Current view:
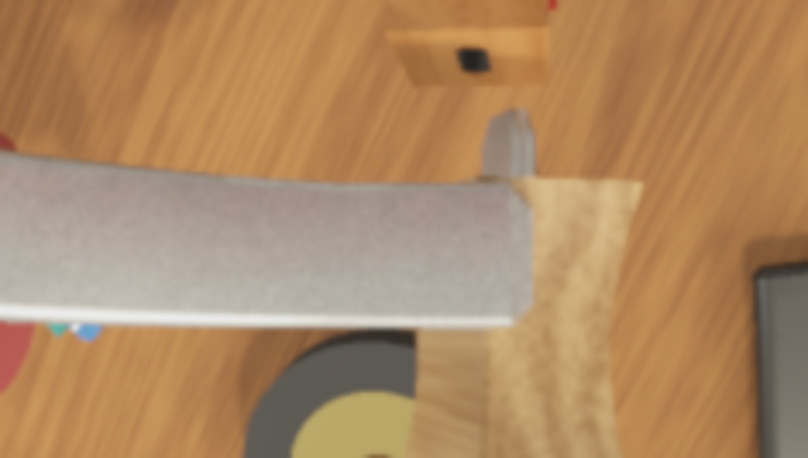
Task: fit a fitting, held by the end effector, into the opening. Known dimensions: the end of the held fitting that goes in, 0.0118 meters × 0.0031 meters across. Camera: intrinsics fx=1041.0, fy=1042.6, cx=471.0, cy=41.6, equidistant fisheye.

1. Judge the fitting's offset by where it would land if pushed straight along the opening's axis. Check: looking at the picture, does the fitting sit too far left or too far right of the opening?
Too far right
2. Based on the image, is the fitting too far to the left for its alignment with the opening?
No
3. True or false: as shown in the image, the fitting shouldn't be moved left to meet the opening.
False
